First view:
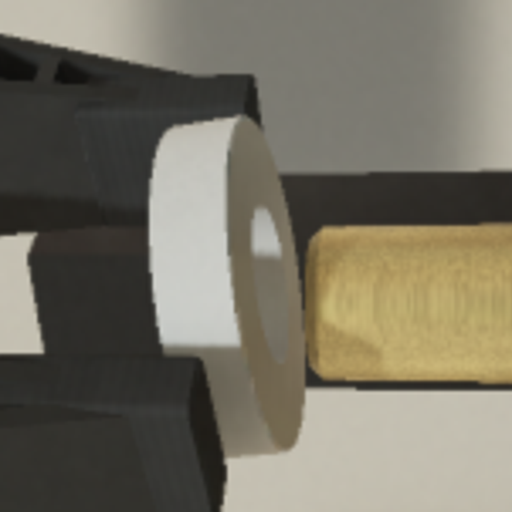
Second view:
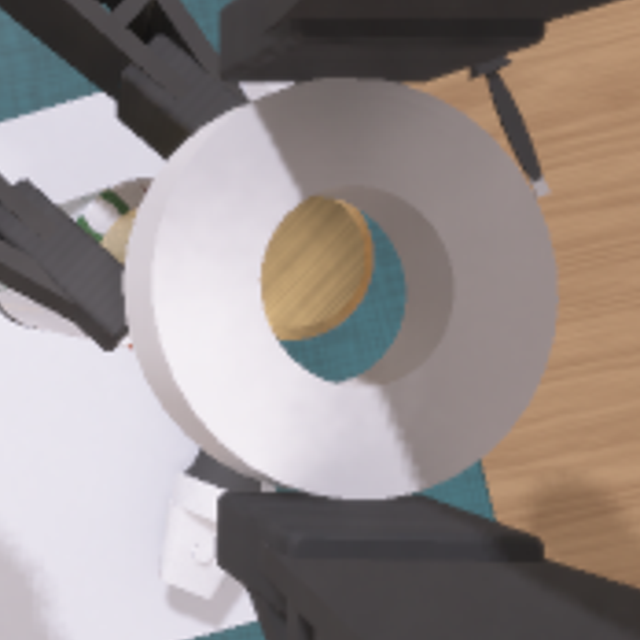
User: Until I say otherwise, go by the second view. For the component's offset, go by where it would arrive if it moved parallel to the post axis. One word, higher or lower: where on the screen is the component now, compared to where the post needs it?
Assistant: lower

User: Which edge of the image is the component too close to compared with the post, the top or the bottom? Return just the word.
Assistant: bottom

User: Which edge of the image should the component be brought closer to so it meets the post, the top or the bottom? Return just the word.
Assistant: top

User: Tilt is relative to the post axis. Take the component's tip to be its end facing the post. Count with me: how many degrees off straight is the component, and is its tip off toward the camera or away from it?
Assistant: 7 degrees, toward the camera.

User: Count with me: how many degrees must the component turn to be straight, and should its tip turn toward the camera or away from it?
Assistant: 7 degrees, away from the camera.

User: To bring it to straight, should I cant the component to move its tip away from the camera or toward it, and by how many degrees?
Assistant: Tip away from the camera, 7°

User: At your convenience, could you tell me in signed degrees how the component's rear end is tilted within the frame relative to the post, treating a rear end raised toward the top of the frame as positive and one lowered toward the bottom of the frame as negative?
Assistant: +3°

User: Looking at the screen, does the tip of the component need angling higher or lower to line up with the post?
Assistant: Higher

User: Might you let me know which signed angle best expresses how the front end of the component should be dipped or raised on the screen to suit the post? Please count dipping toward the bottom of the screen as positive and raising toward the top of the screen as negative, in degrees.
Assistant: -3°
